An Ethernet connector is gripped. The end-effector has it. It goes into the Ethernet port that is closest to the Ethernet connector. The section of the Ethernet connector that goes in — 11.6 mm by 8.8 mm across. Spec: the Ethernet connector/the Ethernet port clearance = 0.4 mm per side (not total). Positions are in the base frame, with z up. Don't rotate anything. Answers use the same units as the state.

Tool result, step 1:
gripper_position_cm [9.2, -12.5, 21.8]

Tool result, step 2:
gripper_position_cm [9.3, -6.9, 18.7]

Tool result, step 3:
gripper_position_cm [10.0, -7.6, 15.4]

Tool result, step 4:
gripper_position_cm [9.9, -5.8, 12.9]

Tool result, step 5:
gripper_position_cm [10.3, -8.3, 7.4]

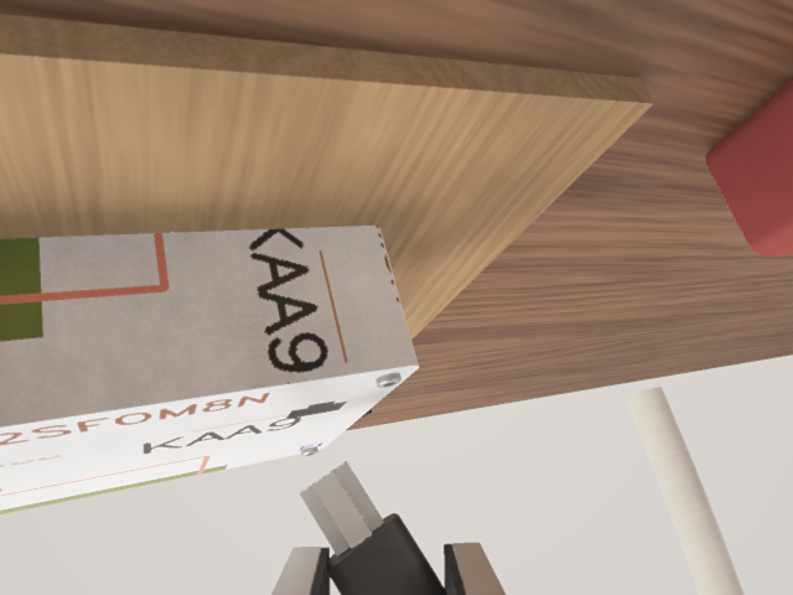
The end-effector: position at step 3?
[10.0, -7.6, 15.4]
